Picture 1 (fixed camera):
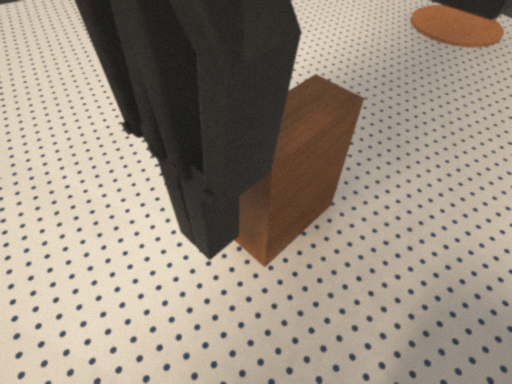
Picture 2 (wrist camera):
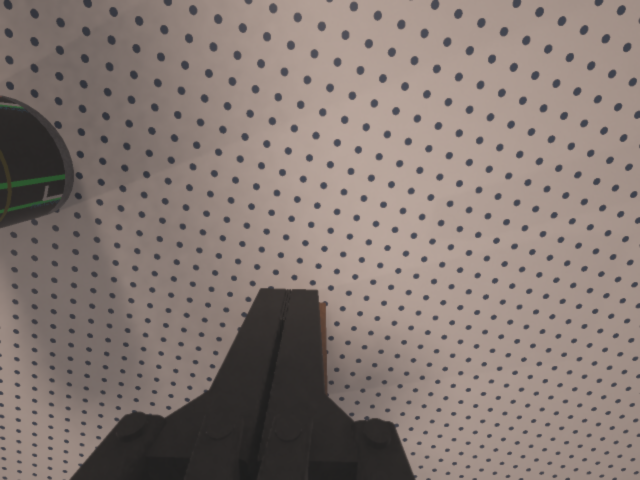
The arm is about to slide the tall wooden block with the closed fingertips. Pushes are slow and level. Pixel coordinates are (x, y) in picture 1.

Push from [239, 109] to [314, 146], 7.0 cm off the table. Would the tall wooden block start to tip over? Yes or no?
Yes
